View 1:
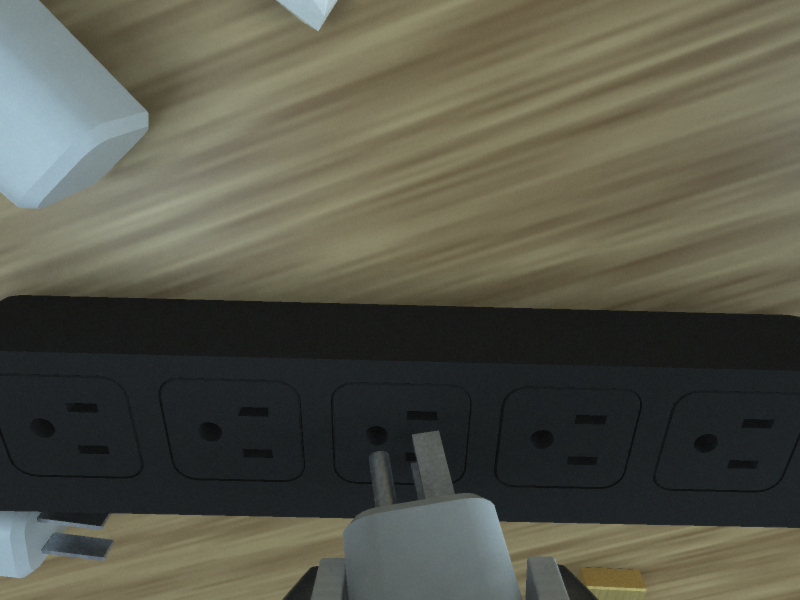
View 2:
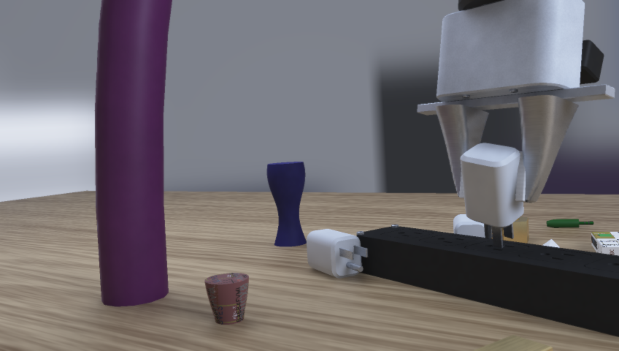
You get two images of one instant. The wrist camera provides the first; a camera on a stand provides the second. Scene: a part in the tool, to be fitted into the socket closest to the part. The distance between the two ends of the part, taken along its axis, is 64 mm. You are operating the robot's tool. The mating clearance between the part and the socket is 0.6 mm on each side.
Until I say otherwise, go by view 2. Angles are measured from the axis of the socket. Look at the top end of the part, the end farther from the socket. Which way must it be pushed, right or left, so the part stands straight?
Right
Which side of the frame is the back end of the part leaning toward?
Left
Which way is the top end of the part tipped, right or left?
It's tipped left.
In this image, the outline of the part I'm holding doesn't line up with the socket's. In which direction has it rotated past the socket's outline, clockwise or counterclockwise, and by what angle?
Counterclockwise, 2°.
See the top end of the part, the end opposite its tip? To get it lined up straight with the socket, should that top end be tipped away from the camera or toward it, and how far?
Away from the camera, 21 degrees.
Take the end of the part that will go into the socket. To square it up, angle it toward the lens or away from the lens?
Toward the lens
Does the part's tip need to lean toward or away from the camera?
It needs to lean toward the camera.
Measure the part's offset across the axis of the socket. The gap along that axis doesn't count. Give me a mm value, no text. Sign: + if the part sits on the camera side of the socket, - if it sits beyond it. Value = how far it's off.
0.7
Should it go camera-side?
No.
